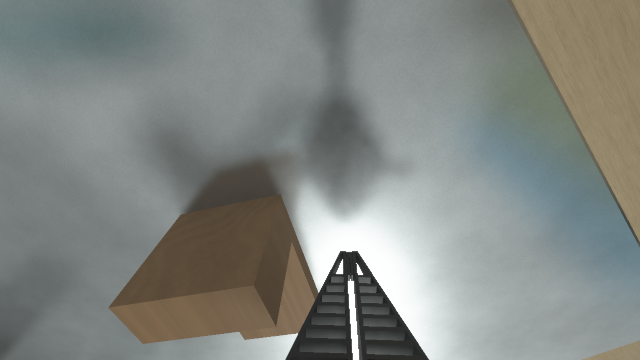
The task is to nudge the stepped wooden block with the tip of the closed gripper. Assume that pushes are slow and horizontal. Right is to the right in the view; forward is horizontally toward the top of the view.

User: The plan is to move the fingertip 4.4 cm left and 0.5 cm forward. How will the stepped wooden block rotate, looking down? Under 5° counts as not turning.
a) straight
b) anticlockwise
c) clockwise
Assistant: b

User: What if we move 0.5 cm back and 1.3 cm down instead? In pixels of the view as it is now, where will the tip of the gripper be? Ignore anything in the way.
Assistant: (347, 245)

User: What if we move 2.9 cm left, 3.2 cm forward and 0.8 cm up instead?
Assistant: (287, 213)

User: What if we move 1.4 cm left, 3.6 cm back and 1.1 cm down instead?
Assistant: (322, 283)
